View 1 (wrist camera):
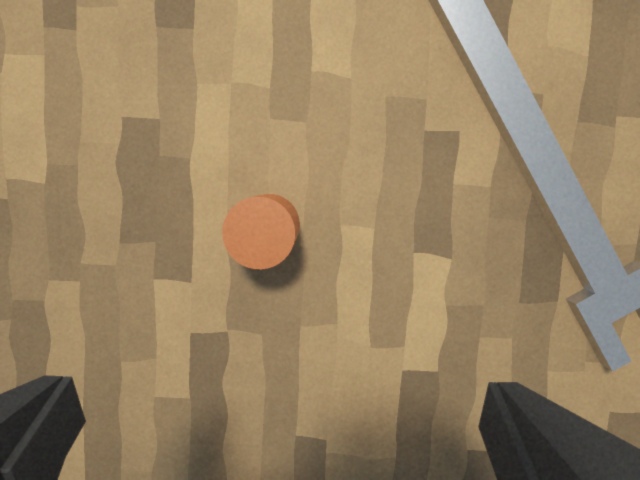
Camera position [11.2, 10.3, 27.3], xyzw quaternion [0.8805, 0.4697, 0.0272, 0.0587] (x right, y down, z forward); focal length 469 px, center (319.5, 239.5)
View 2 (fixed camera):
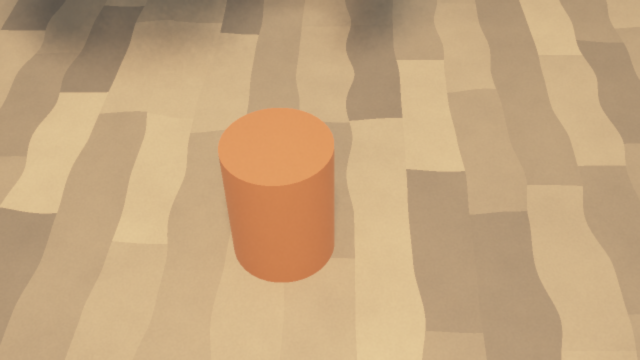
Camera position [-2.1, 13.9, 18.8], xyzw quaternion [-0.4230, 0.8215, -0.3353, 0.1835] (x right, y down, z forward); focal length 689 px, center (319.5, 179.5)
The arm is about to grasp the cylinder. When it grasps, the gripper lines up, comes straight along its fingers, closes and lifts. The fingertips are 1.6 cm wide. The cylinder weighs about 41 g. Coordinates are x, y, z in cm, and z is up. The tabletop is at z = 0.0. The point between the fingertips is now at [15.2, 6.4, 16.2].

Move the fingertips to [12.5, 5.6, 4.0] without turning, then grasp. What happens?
It's held firmly, and lifts cleanly.
